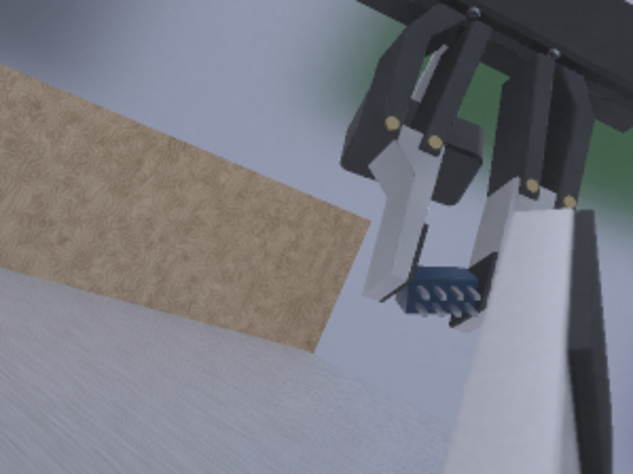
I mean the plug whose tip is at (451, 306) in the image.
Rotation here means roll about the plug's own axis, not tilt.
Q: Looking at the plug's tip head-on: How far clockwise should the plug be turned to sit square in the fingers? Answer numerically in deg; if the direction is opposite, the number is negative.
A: 19
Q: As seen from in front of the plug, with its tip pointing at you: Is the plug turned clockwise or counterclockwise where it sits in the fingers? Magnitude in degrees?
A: Counterclockwise, 19°
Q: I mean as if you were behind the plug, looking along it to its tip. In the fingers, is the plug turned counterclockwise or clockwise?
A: Clockwise
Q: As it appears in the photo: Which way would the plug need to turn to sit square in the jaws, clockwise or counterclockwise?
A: Clockwise
